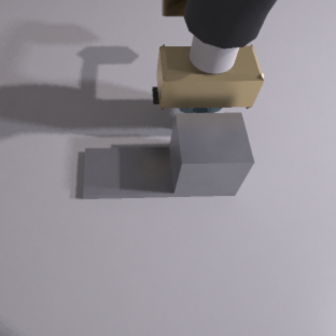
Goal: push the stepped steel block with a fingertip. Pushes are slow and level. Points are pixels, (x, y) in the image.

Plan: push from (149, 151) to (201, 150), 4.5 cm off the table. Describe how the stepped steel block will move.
It slides along with almost no turn.
